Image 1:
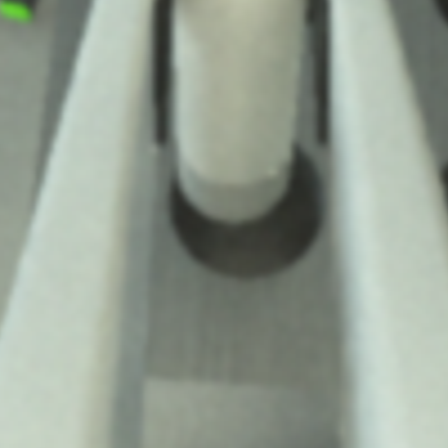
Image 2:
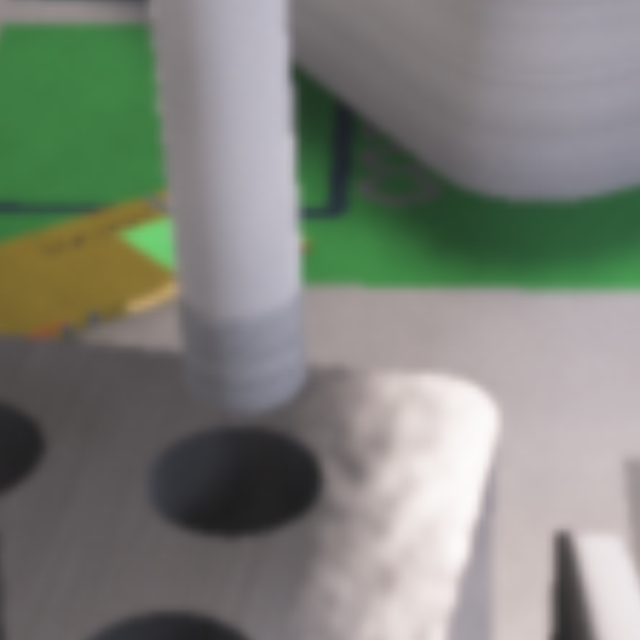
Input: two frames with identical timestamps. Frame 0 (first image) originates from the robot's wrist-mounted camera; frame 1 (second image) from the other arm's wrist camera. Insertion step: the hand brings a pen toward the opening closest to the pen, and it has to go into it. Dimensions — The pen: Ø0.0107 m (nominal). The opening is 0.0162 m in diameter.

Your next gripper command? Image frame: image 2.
It's lined up and straight, so push it straight in.
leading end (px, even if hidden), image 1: [233, 171]
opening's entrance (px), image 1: [247, 201]
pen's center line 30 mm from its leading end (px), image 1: [238, 46]
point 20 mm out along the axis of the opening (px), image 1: [247, 132]
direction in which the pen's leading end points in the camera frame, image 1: [-0.02, 0.52, 0.85]
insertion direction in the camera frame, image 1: [0.00, 0.50, 0.86]
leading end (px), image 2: [245, 383]
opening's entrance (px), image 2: [235, 480]
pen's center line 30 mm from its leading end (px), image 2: [224, 91]
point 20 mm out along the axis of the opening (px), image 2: [225, 298]
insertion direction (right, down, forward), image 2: [0.03, 0.80, 0.60]
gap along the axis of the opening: 11 mm
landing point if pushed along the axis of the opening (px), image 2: [250, 477]
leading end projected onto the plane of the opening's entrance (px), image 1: [234, 206]
